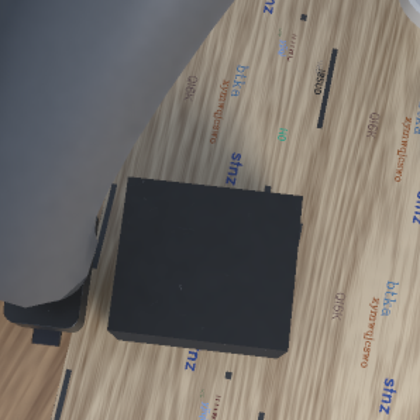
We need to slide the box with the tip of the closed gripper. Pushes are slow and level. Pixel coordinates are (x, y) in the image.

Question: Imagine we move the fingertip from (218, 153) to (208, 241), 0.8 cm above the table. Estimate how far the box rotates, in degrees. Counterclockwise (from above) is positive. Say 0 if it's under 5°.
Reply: 0

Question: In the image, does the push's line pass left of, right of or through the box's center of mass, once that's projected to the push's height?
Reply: Through it

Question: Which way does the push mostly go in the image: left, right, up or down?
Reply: down
